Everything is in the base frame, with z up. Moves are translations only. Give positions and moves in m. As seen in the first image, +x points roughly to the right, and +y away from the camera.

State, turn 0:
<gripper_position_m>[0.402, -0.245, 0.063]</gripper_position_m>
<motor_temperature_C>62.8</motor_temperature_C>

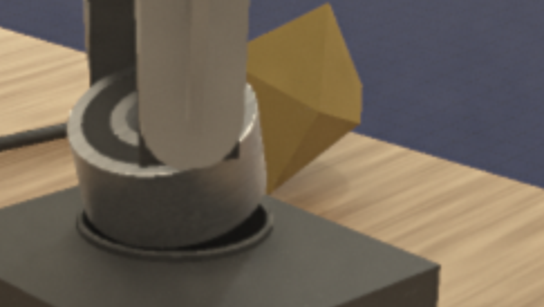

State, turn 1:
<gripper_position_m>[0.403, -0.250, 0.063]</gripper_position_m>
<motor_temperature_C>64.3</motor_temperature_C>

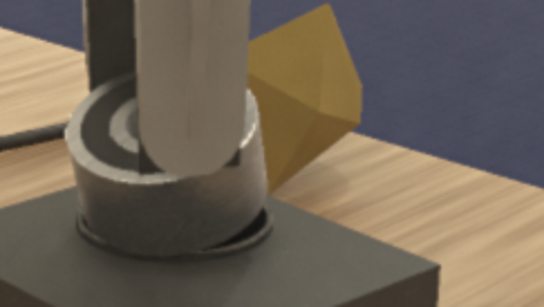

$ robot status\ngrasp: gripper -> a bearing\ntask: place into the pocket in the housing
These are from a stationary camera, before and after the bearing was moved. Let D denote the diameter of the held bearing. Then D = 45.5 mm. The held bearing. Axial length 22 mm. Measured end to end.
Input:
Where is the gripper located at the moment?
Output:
[0.403, -0.250, 0.063]
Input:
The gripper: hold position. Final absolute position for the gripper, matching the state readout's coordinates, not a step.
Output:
[0.403, -0.250, 0.063]
